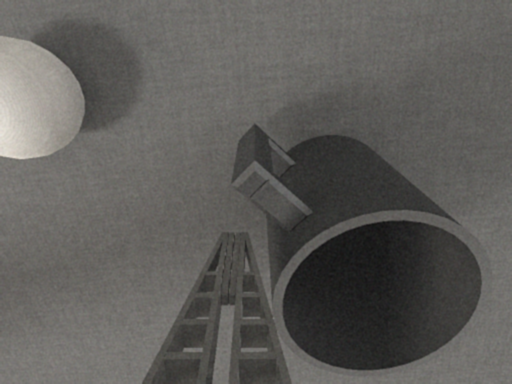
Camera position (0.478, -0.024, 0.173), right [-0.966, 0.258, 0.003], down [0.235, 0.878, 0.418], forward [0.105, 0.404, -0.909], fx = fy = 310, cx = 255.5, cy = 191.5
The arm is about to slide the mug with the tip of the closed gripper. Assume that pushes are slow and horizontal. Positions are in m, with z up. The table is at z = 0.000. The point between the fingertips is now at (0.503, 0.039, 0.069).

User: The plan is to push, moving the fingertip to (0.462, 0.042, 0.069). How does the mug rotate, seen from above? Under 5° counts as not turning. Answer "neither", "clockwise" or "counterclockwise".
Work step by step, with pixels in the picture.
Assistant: The push goes from (235, 237) to (340, 221).
In the picture, it goes mostly right.
The center of mass is at (334, 221). Projected to the push's height, it's at (351, 258).
The push's line passes above the center of mass.
Pushing right, above the center of mass, turns it clockwise.
Answer: clockwise

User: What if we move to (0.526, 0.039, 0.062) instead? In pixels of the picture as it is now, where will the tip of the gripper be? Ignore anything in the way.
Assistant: (184, 241)

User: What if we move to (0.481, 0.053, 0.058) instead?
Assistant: (293, 239)

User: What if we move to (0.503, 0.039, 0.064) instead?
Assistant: (235, 231)

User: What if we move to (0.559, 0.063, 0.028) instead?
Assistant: (155, 254)
